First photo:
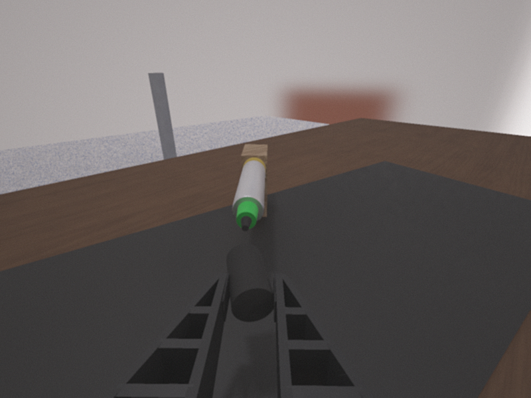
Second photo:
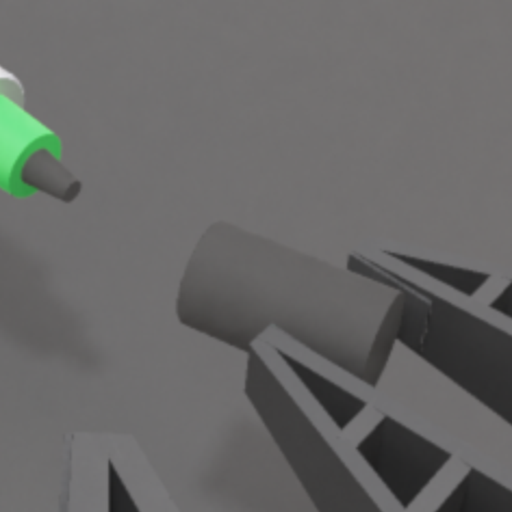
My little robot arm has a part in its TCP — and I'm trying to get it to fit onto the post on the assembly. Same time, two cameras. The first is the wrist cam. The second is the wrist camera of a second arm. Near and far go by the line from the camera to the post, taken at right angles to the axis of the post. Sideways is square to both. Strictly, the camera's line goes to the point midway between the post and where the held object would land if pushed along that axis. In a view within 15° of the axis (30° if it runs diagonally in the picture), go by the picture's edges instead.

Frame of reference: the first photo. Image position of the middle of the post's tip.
(245,228)
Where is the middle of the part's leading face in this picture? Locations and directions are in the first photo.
(243,258)
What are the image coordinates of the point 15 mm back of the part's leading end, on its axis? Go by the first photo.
(248,279)
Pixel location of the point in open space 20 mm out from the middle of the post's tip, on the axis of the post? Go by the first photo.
(241,250)
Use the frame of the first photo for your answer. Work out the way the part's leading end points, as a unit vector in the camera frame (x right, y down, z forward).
[-0.21, -0.40, 0.89]
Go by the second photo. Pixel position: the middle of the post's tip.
(72,191)
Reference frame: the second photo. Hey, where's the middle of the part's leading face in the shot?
(202,271)
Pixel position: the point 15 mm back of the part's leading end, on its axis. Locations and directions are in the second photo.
(292,309)
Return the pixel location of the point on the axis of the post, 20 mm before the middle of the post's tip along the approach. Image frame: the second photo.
(165,255)
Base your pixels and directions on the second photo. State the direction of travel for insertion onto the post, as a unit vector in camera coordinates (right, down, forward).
[-0.73, -0.43, 0.54]
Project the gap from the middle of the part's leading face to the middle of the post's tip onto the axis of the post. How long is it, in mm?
26 mm
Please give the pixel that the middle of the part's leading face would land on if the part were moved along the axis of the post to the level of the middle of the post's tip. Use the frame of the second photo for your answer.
(79,187)
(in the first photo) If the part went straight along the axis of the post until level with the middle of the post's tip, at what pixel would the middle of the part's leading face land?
(247,228)
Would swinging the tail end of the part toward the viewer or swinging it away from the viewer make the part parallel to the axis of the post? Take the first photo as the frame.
Away
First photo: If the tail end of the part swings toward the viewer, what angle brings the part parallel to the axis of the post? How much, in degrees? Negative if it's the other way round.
-4
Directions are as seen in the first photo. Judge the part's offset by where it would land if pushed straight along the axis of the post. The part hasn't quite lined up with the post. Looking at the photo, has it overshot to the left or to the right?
It has overshot to the right.
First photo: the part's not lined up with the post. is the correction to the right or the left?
to the left
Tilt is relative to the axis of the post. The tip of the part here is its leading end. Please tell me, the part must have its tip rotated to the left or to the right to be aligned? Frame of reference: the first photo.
To the right.
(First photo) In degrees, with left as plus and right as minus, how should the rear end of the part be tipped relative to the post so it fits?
+12°
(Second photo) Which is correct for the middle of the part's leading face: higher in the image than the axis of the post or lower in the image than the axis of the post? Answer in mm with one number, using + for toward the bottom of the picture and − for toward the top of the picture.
-1
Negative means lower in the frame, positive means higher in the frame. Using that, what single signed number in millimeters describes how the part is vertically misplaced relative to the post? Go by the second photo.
+1 mm
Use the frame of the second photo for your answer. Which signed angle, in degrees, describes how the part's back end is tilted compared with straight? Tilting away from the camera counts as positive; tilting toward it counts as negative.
+6°
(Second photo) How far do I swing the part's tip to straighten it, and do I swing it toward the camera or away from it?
6°, away from the camera
